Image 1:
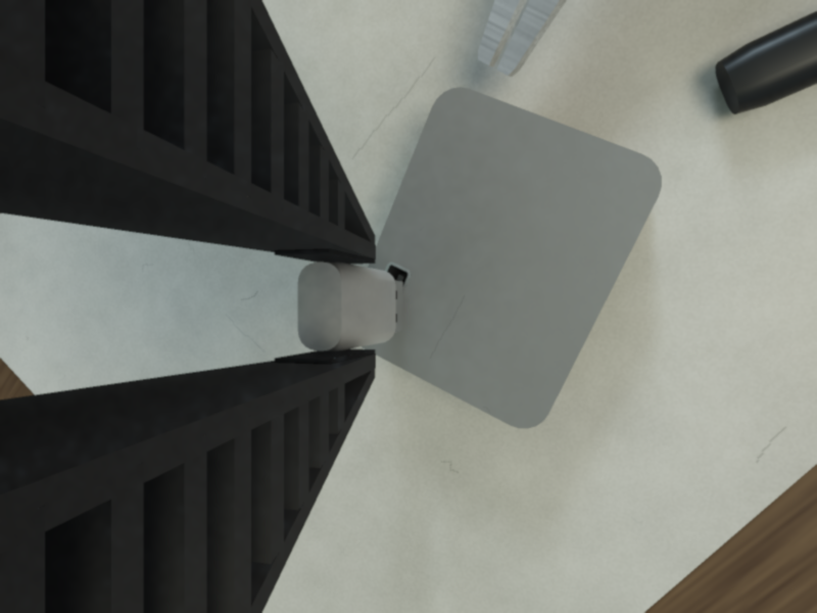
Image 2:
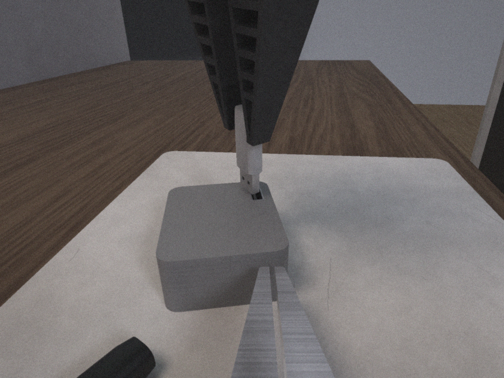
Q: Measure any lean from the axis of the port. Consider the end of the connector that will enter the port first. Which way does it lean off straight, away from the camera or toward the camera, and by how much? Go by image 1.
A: Away from the camera, 4°
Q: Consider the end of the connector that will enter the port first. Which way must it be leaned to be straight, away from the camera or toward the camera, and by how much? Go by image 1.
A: Toward the camera, 4°
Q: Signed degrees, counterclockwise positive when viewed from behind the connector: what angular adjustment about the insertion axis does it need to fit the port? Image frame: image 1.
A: -25
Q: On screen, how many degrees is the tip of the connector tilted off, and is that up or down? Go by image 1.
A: 5°, down
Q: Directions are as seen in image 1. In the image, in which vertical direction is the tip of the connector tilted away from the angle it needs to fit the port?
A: Down
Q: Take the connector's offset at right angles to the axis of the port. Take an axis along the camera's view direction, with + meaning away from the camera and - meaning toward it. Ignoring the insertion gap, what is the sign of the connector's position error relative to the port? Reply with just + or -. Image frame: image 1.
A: -
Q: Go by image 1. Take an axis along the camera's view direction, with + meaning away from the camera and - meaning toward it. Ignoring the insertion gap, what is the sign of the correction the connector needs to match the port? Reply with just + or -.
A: +
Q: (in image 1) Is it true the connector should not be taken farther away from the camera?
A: No
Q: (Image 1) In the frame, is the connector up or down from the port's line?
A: It's down from the line in the frame.
